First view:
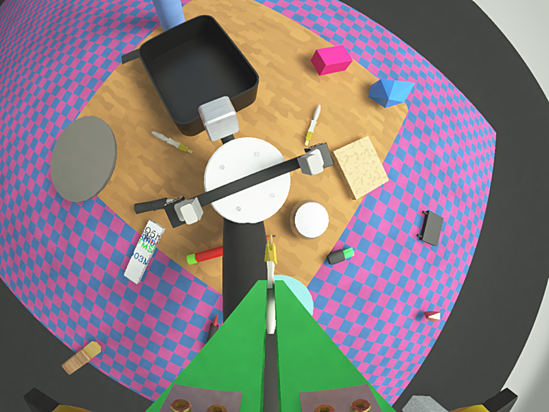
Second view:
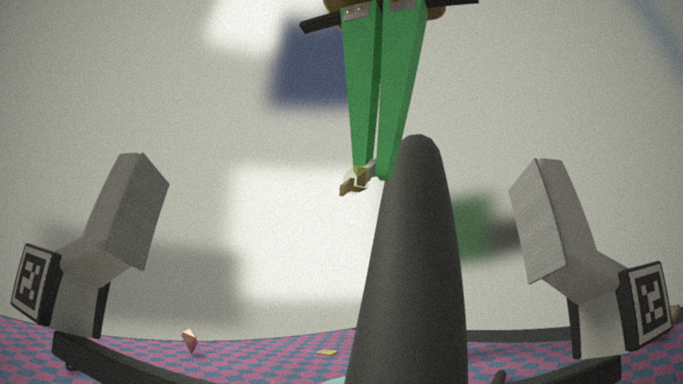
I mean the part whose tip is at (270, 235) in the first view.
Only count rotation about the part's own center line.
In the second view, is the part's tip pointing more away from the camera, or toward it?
toward
